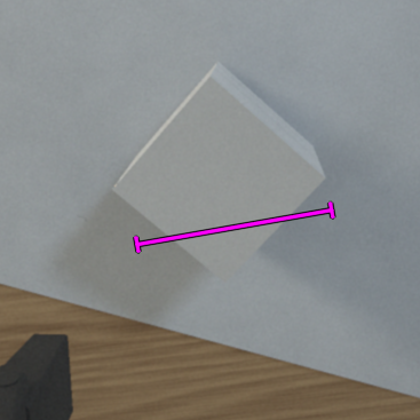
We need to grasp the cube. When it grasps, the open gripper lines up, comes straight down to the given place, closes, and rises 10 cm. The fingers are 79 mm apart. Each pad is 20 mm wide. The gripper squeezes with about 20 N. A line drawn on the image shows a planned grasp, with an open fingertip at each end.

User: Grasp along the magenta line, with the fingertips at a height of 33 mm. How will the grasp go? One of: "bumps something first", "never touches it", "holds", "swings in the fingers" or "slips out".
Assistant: slips out
